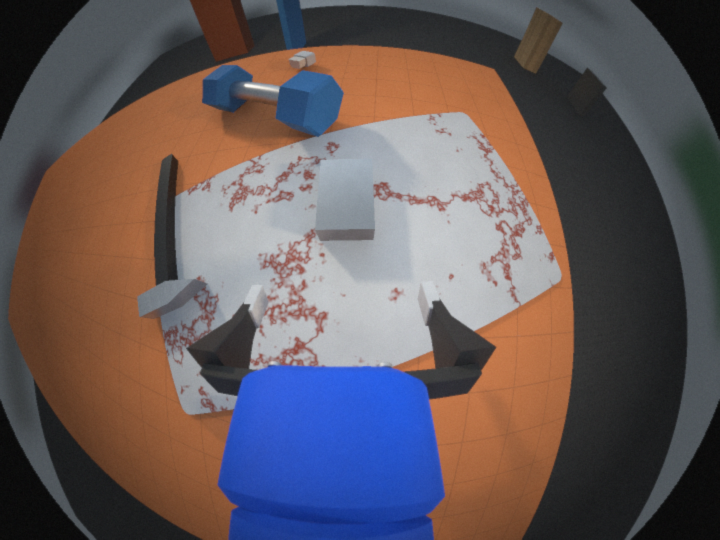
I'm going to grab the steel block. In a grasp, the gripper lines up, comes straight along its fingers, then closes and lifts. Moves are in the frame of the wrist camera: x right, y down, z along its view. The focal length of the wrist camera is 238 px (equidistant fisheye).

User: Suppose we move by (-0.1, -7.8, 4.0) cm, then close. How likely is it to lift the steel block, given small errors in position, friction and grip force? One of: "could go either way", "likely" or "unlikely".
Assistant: could go either way
